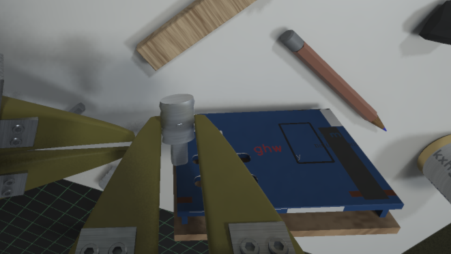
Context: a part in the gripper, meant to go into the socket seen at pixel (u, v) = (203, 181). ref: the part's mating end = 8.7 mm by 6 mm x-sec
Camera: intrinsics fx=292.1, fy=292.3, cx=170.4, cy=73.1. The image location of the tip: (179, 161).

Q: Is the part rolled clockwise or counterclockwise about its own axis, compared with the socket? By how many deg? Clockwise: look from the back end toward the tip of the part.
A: counterclockwise, 11°
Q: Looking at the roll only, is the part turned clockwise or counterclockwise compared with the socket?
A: counterclockwise
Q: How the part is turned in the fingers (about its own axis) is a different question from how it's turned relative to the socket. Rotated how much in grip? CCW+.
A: +11°
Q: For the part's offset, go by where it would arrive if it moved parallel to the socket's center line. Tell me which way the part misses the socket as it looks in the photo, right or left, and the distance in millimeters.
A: Left, 13 millimeters
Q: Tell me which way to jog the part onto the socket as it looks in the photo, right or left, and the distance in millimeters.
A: Right, 13 millimeters
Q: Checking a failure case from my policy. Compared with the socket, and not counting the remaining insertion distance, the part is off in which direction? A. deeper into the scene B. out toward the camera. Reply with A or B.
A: A
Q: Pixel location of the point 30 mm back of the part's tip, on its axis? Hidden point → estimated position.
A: (177, 115)
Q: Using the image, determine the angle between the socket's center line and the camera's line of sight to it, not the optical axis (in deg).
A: 39°
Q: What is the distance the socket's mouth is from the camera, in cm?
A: 16.9 cm
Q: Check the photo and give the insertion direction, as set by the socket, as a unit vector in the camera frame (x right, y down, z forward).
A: [0.05, 0.86, 0.51]
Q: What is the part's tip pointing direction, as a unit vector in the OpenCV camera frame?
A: [0.05, 0.86, 0.51]
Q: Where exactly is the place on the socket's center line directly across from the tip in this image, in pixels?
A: (203, 163)
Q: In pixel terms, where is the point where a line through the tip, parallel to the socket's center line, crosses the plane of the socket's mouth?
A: (180, 178)
